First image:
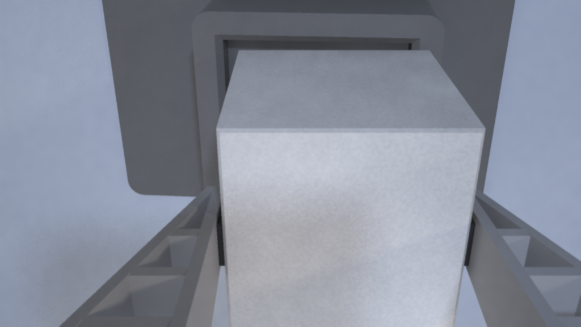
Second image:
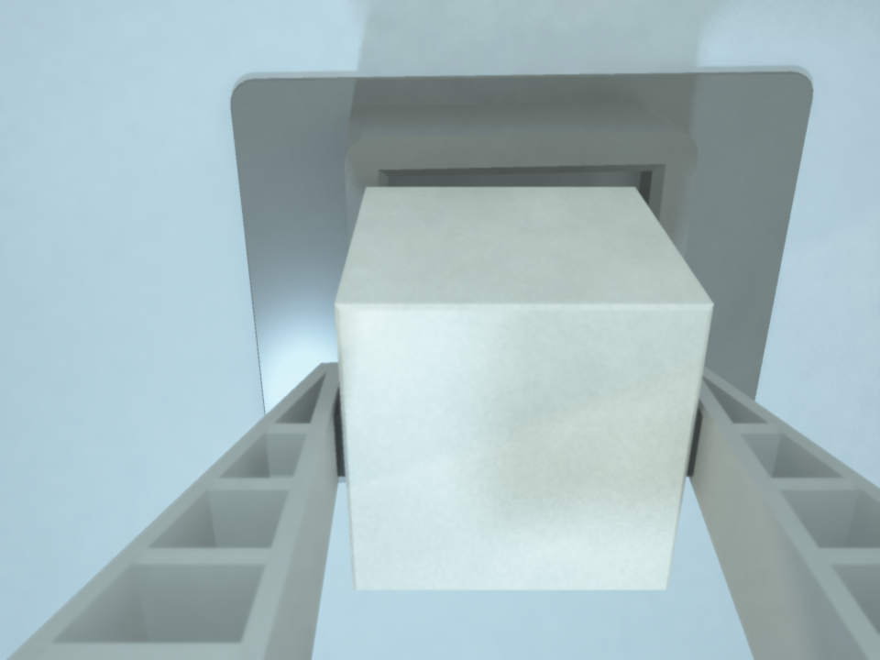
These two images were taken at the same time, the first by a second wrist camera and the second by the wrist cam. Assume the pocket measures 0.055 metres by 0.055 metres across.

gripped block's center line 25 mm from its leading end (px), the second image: (503, 363)
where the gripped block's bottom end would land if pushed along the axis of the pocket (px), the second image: (494, 300)
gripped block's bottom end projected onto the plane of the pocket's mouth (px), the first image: (331, 131)
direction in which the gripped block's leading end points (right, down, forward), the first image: [0.00, -0.45, 0.89]
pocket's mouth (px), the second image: (517, 299)
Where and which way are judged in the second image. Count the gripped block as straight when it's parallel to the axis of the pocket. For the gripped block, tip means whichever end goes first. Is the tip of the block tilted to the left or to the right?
The tip is tilted to the right.
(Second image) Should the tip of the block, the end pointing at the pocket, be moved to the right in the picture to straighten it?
No
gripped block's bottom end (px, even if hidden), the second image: (496, 307)
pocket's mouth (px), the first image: (314, 130)
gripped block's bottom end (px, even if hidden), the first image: (331, 136)
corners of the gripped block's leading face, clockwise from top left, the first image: (241, 51), (426, 51), (409, 210), (247, 210)
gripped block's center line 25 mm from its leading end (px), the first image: (336, 174)
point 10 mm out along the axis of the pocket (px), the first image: (313, 144)
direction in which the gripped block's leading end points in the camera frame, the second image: [0.00, -0.45, 0.89]
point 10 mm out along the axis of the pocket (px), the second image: (525, 319)
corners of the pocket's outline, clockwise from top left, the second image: (388, 179), (655, 173), (629, 402), (395, 411)
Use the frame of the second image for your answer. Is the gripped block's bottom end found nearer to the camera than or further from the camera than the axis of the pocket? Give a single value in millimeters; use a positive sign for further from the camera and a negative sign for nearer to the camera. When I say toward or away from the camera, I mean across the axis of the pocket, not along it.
-2
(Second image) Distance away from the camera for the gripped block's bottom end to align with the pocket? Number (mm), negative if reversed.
2
